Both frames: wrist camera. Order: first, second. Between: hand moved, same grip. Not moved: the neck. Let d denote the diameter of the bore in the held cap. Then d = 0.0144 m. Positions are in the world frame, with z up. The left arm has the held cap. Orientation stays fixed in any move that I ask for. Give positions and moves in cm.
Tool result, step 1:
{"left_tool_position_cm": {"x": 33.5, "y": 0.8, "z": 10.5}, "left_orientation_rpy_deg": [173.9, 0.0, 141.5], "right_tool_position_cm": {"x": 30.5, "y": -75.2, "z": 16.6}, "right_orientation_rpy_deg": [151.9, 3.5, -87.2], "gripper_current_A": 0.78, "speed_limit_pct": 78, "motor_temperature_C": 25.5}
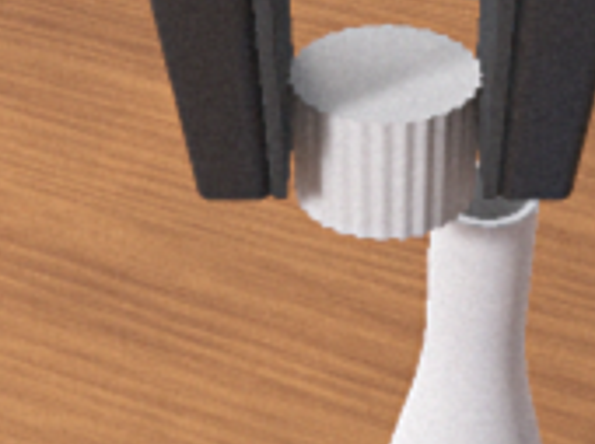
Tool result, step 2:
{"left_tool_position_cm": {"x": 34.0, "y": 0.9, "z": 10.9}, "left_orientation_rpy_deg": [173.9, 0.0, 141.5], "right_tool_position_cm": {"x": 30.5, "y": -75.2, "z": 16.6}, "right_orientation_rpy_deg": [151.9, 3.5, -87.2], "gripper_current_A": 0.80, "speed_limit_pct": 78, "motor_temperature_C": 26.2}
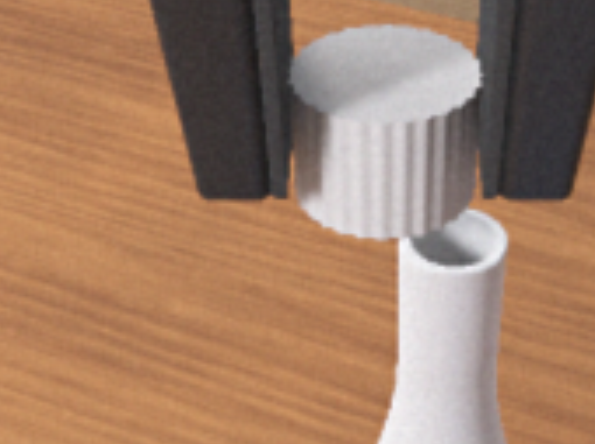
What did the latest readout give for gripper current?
0.80 A
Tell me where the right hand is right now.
{"x": 30.5, "y": -75.2, "z": 16.6}
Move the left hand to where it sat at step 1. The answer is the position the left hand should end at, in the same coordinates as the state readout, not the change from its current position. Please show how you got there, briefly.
Now at {"x": 34.0, "y": 0.9, "z": 10.9}
Move by {"x": -0.5, "y": -0.1, "z": -0.4}
x: 34.0 - 0.5 = 33.5
y: 0.9 - 0.1 = 0.8
z: 10.9 - 0.4 = 10.5
=> {"x": 33.5, "y": 0.8, "z": 10.5}
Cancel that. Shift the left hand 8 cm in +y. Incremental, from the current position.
{"x": 0.0, "y": 8.0, "z": 0.0}
